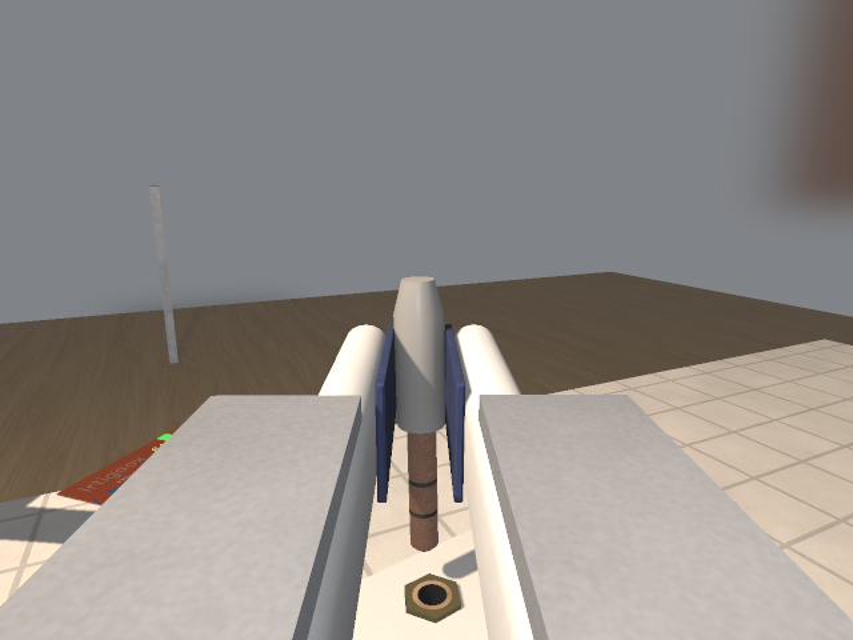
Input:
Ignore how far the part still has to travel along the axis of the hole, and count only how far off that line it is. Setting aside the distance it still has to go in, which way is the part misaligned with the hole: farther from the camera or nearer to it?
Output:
Farther

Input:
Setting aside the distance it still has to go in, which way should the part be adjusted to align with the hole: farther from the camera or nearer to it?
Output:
Nearer

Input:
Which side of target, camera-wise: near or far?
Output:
Far.

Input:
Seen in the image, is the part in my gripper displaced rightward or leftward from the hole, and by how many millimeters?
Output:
Leftward, 1.8 mm
